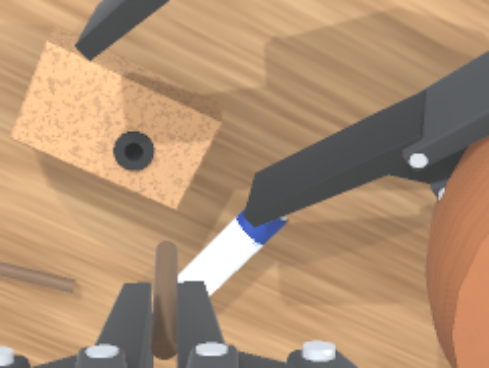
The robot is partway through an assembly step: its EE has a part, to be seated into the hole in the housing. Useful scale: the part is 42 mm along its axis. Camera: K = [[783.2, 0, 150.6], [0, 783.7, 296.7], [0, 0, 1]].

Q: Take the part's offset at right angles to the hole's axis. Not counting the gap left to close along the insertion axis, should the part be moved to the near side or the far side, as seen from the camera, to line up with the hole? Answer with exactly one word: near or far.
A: far
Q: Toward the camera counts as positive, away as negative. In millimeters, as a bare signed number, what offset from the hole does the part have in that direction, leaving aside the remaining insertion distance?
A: 2.1
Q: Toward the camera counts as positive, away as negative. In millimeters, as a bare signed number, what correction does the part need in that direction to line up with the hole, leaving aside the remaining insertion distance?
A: -2.1
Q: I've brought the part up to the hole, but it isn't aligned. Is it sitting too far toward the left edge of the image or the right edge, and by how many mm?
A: The right edge, 11.5 mm
